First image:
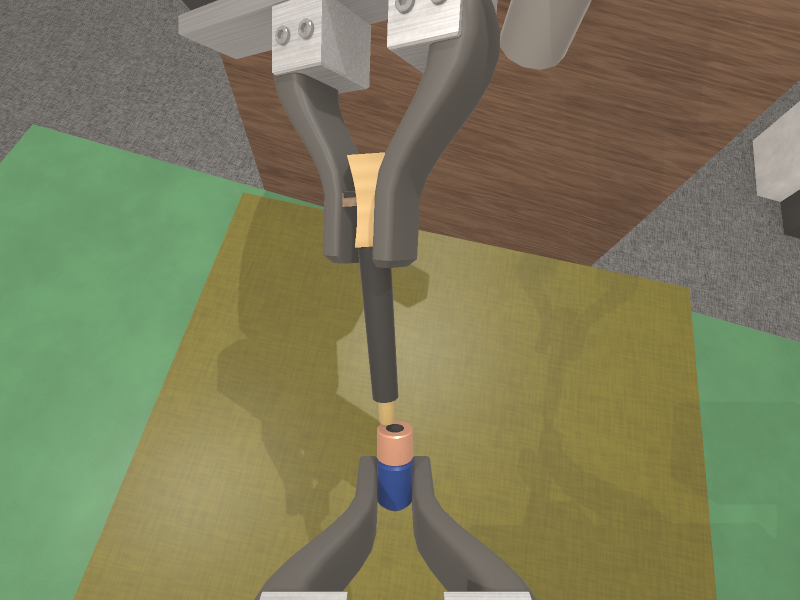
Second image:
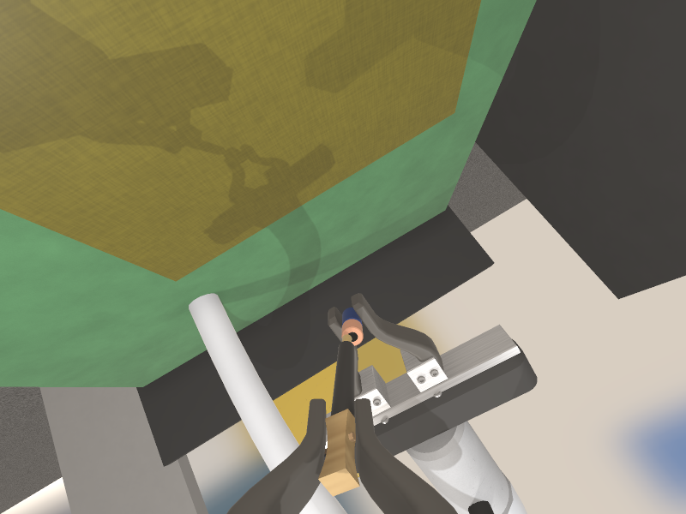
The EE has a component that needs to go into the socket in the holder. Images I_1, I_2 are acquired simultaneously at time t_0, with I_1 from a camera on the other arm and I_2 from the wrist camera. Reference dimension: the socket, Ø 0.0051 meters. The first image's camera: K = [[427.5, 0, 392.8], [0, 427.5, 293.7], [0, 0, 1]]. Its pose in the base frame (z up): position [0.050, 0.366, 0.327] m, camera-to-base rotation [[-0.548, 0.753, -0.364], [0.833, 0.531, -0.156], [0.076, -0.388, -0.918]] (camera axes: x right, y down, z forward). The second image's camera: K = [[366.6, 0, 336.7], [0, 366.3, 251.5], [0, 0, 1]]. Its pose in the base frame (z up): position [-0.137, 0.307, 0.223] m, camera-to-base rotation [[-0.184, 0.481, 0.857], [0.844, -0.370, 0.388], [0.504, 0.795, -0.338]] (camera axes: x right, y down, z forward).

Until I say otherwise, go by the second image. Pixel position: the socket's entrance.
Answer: (352,336)

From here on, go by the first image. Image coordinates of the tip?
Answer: (387,421)

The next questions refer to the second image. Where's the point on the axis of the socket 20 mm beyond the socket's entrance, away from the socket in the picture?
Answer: (353,360)

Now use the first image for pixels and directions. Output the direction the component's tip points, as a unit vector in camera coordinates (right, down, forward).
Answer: [0.07, 0.98, 0.21]

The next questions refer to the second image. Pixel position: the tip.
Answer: (347,338)

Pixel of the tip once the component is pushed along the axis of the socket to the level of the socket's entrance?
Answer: (347,336)

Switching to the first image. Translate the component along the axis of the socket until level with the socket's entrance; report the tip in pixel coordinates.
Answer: (387,425)

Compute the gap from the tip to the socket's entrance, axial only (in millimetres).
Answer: 1.3

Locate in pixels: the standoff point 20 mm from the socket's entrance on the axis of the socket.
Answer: (395,361)

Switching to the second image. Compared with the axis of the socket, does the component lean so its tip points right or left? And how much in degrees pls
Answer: 2 degrees right

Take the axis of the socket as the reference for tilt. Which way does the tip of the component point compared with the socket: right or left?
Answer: Right

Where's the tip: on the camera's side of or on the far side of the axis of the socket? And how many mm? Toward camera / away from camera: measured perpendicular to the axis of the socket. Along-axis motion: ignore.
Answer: 0.1 mm to the camera's side

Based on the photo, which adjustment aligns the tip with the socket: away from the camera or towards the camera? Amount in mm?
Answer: 0.1 mm away

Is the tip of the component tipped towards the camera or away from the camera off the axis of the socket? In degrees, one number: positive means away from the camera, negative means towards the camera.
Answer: -4

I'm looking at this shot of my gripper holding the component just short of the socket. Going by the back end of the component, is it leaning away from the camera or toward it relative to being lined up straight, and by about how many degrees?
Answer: Away from the camera, 4°

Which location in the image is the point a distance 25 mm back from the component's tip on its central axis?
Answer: (345,372)

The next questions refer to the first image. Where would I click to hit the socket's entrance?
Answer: (394,428)

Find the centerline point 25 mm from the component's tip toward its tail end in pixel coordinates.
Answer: (381,339)

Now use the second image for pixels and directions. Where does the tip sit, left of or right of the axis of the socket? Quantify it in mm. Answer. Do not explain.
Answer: 2.7 mm left

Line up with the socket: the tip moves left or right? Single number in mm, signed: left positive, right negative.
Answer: -2.7

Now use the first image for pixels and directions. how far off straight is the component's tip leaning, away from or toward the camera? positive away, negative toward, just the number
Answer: +2°

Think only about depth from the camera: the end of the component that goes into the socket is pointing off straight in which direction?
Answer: Away from the camera
